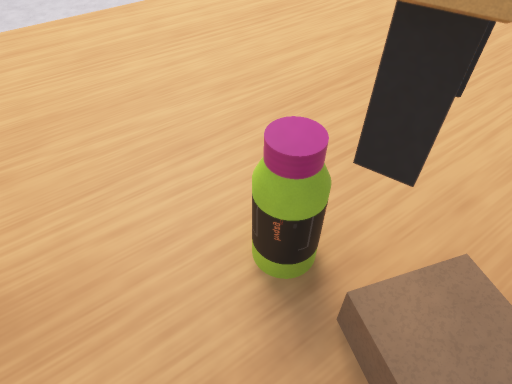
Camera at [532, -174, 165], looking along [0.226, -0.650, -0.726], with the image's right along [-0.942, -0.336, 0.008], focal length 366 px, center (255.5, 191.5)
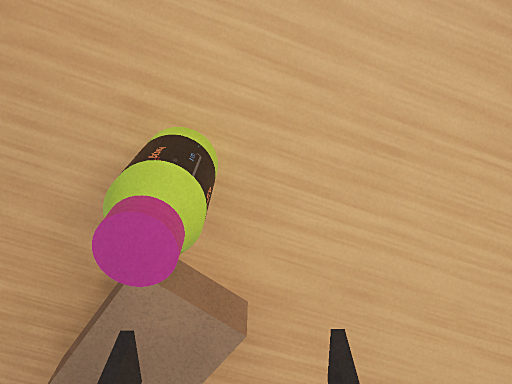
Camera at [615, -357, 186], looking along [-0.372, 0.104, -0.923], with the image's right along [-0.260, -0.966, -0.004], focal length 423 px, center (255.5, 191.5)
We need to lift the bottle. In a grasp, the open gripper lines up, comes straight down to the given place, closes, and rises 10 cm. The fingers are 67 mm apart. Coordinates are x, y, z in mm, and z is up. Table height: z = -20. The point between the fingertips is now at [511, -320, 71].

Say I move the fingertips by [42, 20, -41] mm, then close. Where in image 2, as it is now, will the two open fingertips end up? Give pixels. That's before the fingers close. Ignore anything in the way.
[82, 213] and [245, 211]

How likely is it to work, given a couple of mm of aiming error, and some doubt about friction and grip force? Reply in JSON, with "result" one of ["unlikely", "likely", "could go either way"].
{"result": "likely"}

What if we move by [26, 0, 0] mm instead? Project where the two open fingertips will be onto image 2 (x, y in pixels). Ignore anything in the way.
[110, 294] and [312, 292]

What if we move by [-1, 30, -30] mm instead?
[90, 318] and [247, 316]
